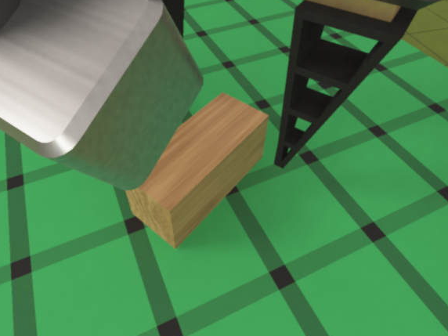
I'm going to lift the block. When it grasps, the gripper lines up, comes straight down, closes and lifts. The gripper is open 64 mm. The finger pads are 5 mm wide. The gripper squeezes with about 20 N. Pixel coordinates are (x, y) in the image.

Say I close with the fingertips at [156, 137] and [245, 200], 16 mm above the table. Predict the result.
It's held firmly, and lifts cleanly.
